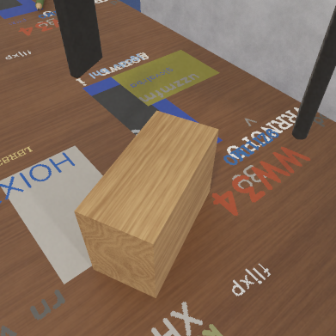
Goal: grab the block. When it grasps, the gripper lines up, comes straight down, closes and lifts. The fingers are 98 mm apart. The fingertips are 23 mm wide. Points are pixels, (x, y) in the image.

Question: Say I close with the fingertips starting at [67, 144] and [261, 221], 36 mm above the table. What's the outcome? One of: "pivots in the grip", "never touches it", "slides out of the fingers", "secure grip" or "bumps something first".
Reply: secure grip
